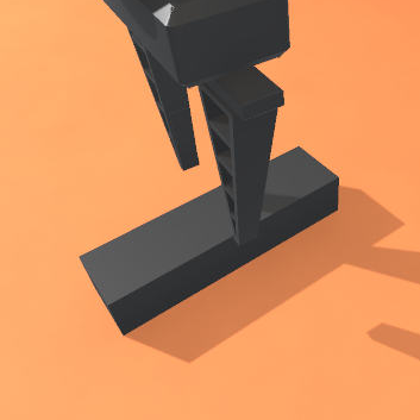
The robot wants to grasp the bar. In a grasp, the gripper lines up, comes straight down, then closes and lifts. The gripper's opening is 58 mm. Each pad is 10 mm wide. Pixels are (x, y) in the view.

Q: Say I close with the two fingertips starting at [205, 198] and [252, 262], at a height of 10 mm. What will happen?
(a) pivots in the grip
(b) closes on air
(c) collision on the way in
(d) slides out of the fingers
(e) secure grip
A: e
